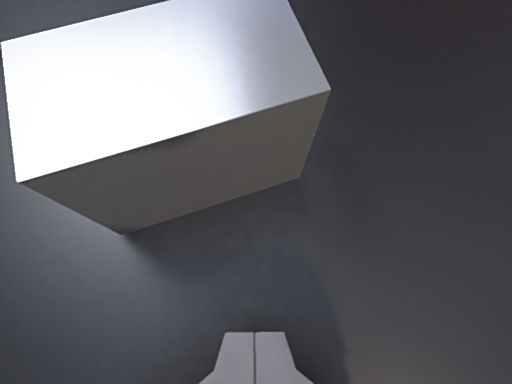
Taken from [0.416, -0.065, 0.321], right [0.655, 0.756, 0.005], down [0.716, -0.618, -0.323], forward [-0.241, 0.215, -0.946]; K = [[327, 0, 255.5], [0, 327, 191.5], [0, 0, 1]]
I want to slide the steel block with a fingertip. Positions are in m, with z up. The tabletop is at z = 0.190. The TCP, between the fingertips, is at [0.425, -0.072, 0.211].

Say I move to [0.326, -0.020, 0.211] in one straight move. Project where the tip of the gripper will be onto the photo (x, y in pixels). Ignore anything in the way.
[193, 54]

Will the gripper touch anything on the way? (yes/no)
yes
